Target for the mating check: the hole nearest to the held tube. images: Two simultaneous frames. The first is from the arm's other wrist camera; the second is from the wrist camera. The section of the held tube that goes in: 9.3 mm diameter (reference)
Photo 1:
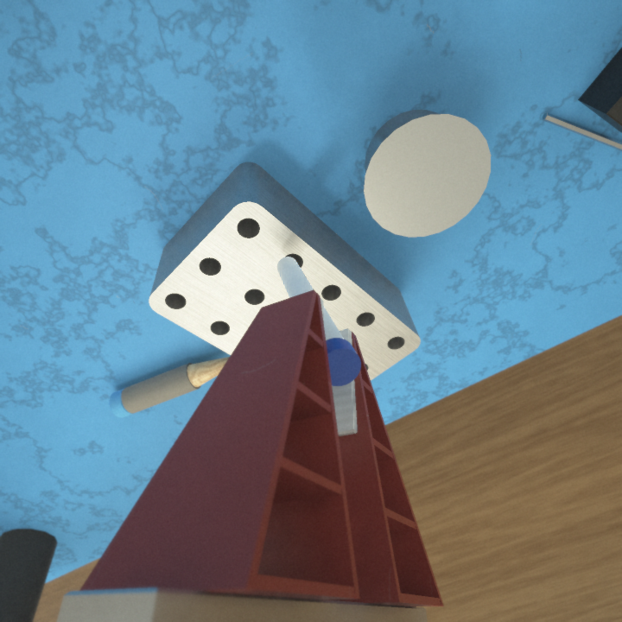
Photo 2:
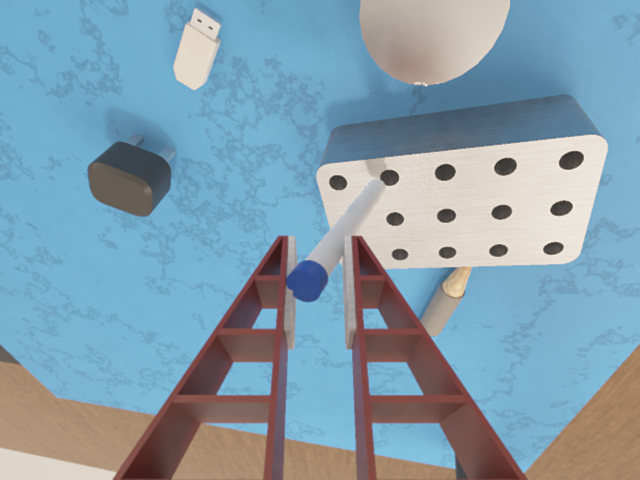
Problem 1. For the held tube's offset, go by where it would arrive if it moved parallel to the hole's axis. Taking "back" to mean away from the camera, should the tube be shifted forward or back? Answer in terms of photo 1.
back
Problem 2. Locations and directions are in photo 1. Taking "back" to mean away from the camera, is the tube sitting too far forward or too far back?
too far forward
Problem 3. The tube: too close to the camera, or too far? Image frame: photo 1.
Too close
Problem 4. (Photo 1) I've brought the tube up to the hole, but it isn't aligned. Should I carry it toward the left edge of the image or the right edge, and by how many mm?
The right edge, 3 mm
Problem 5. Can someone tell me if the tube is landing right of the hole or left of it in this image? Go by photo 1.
It's landing left of it.
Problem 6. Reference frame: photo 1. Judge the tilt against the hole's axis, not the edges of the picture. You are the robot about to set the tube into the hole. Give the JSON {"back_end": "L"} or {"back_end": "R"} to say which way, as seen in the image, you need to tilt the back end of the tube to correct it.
{"back_end": "L"}
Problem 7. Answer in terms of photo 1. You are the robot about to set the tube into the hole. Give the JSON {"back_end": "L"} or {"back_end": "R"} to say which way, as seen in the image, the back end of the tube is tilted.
{"back_end": "R"}
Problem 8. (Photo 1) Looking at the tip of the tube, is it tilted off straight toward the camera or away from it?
Away
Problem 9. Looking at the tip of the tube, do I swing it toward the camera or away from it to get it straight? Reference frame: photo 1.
Toward
